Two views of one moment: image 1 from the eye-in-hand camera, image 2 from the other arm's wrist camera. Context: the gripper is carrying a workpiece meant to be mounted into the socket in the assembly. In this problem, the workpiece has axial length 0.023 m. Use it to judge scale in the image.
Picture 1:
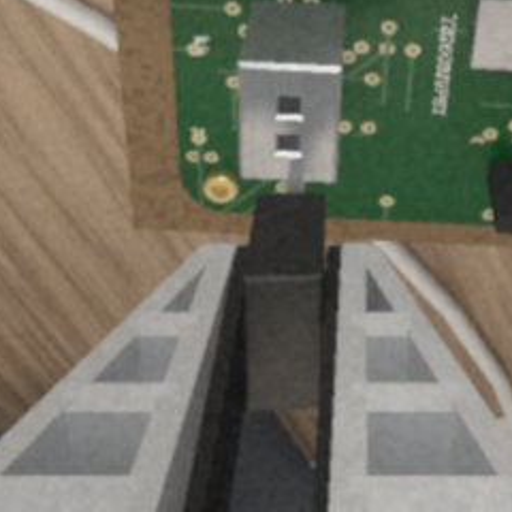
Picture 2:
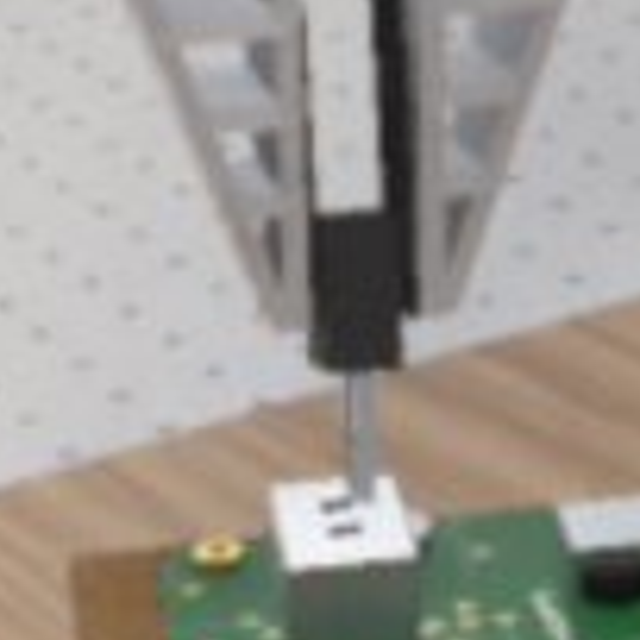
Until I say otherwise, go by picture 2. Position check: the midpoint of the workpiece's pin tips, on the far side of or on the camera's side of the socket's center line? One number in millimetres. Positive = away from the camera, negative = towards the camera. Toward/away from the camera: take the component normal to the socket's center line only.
-5

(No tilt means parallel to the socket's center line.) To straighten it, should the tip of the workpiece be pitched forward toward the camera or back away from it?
The tip should be pitched back away from the camera.

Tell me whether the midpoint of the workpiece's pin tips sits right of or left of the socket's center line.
right
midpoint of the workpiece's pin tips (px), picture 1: (297, 188)
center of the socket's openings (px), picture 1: (288, 126)
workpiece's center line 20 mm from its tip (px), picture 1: (286, 317)
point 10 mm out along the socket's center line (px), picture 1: (278, 201)
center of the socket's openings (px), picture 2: (341, 517)
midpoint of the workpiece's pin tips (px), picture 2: (362, 501)
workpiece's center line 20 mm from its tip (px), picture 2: (349, 251)
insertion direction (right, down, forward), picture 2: [0.11, 0.86, 0.50]
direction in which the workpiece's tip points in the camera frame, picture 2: [0.08, 0.97, 0.22]
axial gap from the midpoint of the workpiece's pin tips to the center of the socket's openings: 3 mm
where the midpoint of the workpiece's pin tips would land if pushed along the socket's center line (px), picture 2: (364, 540)
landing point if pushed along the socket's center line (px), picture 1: (300, 163)

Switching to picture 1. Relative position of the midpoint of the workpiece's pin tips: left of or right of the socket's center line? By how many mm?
right, 2 mm
